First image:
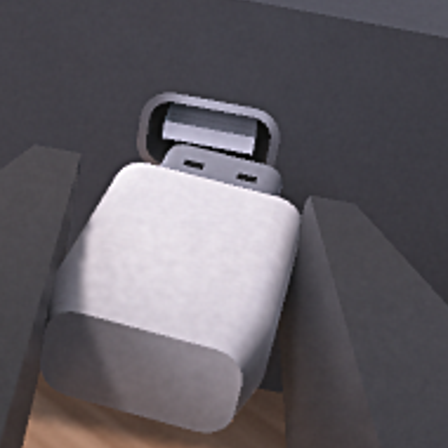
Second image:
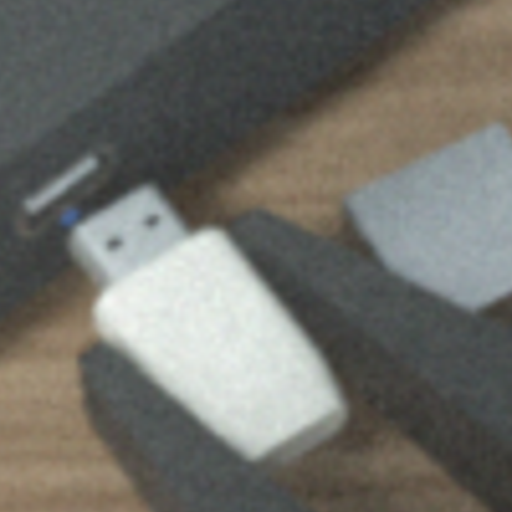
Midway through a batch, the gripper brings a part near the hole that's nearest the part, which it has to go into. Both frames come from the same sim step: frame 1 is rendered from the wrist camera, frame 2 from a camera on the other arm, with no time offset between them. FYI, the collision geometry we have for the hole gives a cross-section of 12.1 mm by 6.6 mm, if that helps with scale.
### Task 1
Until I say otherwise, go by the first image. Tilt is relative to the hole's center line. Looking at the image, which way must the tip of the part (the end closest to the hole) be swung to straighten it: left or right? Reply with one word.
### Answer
left

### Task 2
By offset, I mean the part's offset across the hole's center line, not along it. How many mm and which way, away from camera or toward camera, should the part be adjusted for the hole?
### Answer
2 mm toward the camera.

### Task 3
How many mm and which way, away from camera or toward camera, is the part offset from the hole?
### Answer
2 mm away from the camera.

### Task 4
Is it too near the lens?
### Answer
No

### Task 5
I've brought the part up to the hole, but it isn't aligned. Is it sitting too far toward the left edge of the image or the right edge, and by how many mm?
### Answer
The right edge, 2 mm

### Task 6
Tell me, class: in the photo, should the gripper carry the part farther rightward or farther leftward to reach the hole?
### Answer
It should carry it farther leftward.

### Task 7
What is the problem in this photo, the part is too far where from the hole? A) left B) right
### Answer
B

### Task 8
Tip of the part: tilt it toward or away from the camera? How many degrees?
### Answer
Away, 2°
